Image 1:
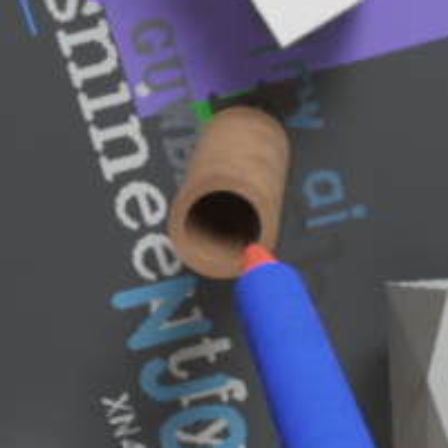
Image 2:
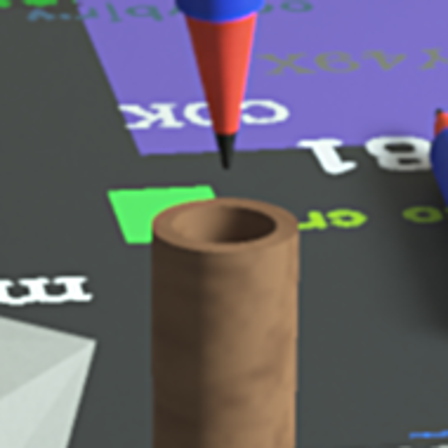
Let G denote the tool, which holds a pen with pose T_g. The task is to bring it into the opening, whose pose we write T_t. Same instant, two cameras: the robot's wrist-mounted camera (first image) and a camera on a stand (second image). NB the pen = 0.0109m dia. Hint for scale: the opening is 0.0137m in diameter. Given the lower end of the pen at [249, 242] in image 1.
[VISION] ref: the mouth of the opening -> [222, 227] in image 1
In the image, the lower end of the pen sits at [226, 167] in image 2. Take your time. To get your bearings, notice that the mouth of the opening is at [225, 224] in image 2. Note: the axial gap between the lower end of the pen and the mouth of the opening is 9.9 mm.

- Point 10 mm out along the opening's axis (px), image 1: [217, 245]
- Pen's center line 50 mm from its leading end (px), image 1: [296, 366]
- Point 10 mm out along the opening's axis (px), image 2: [225, 151]
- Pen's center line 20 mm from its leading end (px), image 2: [220, 27]
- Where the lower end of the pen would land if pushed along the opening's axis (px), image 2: [226, 240]
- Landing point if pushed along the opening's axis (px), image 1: [253, 223]

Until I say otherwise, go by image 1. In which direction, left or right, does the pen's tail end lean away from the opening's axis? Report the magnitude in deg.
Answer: Right, 11.4°

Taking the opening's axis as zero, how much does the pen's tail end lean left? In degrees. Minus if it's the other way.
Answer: -11.4

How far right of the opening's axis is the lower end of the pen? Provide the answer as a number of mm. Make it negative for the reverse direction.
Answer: 5.1

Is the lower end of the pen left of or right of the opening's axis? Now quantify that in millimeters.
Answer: Right, 5.1 mm

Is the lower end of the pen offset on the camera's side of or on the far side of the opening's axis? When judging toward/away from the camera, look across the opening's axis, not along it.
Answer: Camera's side
